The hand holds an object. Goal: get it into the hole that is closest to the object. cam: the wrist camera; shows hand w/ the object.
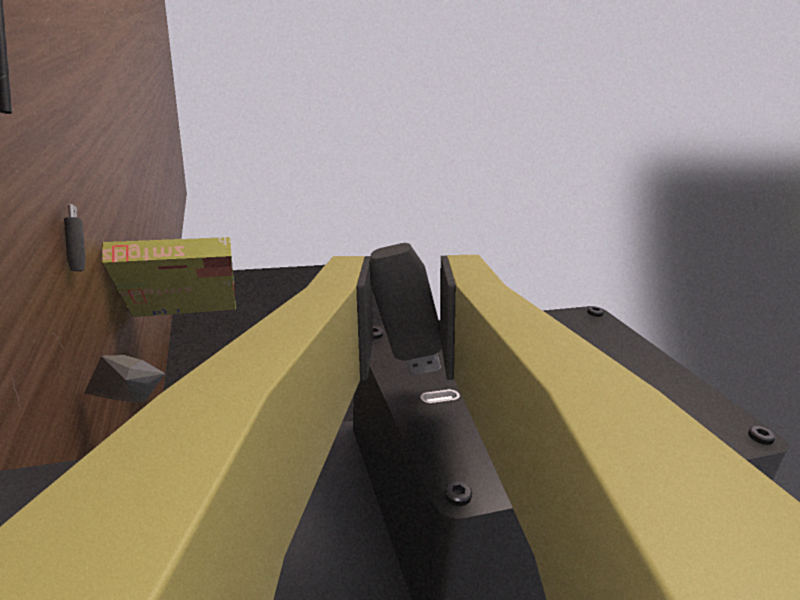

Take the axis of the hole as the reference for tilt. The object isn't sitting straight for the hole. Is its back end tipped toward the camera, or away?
Toward
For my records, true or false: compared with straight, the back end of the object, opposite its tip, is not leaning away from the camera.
True
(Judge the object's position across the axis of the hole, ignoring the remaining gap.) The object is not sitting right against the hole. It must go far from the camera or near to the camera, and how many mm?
Near to the camera, by 2.6 mm.
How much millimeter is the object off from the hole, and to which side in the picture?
4.4 mm to the left
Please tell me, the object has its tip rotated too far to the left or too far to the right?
Too far to the right.
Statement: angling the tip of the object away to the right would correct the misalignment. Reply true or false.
false
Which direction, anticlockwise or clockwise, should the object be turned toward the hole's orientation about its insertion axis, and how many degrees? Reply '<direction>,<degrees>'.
anticlockwise,17
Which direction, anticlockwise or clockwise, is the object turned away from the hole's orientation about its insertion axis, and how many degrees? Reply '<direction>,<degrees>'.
clockwise,17
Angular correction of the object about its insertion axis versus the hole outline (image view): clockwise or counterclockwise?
counterclockwise
